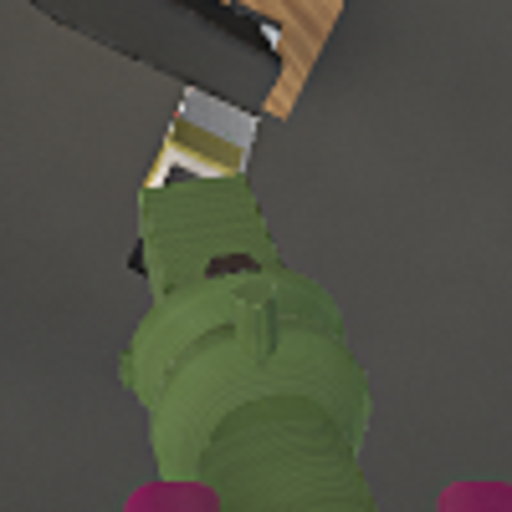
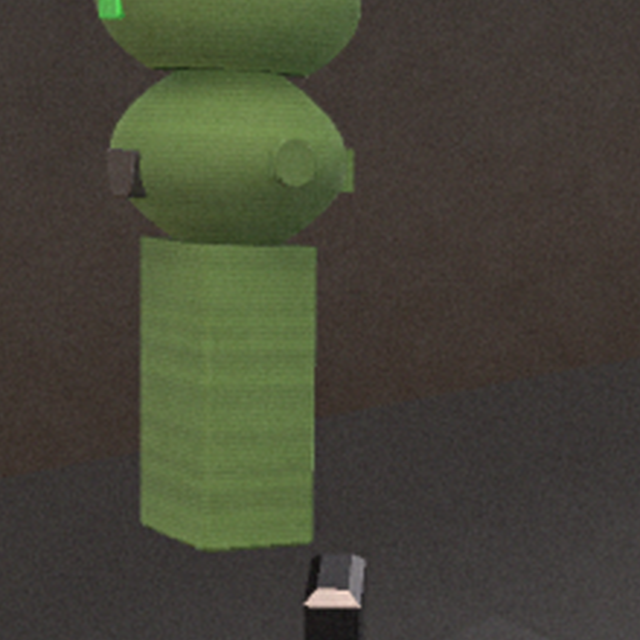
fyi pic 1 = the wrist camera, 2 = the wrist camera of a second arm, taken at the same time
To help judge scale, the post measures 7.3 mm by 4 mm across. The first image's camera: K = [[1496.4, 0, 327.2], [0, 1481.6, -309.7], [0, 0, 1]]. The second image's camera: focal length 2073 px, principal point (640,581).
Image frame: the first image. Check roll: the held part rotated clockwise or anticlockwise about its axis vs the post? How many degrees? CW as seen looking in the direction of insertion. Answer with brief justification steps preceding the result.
Across its leading end, its midline runs from (140,224) to (247,206)
Matched to the post, that would run from (146,197) to (242,232)
So it's rolled about 30° anticlockwise
Answer: Anticlockwise, 30°
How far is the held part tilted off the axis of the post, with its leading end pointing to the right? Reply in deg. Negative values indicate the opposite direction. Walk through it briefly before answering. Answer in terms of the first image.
Leading end at (194,215)
30 mm back along its center line: (244,369)
If it were straight, that would be at (155,333)
The difference has a component of 96.5 px to the right
At about 11.27 px/mm, that's 96.5 / 11.27 = 8.6 mm
Its tail end leans asin(8.6 / 30) = 17° that way, so its leading end points to the left
Answer: -17
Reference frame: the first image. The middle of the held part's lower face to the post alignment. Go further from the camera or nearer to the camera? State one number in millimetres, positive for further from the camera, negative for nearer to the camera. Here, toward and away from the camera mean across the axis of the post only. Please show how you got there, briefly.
The first image: leading end at (194,215), post at (162,268)
The second image: leading end at (225,535), post at (335,571)
Let g be the gap along the axis, d the offset away from the first image's camera, and s the offset to the right in the first image
s ≈ 1.4 mm
In the first image it looks -6.2 mm out along the axis: 0.38 g + 0.92 d - 0.01 s = -6.2
In the second image it looks 2.6 mm out along the axis: 0.88 g + 0.03 d + 0.47 s = 2.6
Solving: g = 2.5 mm, d = -7.7 mm
Answer: 7.7
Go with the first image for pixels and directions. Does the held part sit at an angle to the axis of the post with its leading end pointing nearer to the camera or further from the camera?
Nearer
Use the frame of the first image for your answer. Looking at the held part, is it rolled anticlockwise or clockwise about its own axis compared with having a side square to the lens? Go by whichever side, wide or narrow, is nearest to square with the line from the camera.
Clockwise
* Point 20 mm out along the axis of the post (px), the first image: (134,347)
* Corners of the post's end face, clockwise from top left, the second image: (322,553), (352,554), (348,590), (316,589)
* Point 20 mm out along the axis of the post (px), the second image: (335,311)
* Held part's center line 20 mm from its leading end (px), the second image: (227,253)
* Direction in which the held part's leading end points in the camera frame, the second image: [-0.04, 0.98, 0.20]
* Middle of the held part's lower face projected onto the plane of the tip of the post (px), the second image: (226,565)
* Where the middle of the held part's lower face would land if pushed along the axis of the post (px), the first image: (197,207)
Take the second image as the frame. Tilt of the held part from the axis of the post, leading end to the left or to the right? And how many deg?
Left, 1°
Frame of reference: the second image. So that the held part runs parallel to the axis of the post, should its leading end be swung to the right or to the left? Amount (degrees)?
Right, 1°
